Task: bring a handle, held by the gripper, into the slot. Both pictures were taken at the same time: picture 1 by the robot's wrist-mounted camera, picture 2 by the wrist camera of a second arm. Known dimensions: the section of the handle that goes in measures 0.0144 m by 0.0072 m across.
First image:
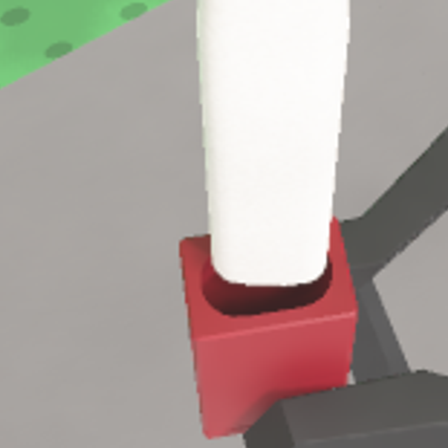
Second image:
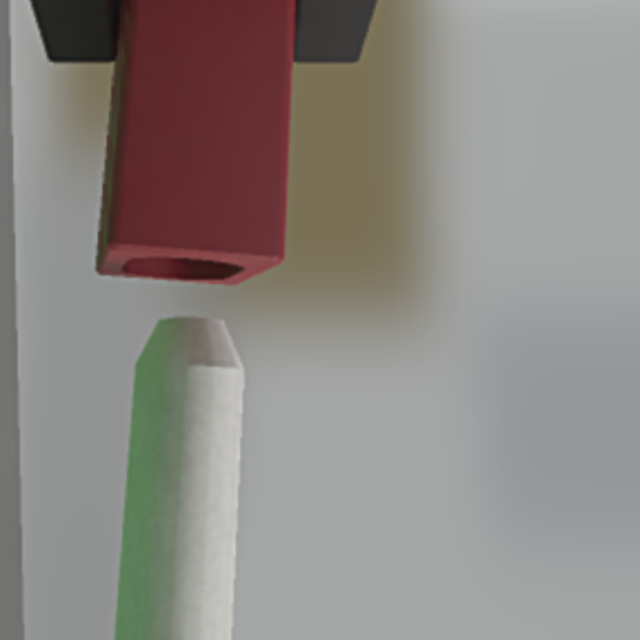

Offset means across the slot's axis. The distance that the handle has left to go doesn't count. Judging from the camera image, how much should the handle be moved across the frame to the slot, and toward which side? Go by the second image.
1.2 mm toward the left

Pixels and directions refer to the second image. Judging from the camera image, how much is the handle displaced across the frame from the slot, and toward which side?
1.2 mm toward the right
